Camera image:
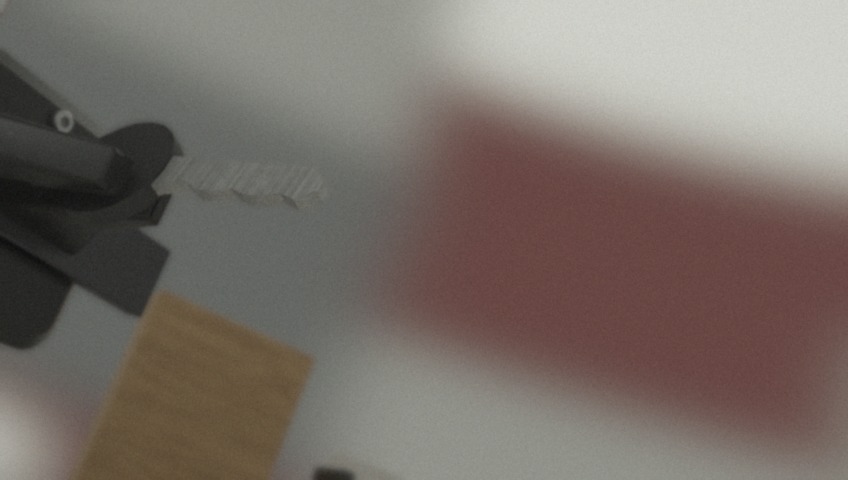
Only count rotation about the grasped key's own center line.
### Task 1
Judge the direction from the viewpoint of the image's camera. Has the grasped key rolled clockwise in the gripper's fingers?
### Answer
yes
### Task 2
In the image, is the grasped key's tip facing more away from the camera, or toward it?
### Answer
toward
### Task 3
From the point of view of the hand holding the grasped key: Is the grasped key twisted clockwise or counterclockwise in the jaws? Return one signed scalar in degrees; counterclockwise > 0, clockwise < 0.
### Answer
17
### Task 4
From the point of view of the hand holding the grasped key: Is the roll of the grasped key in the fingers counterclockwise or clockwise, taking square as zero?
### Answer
counterclockwise
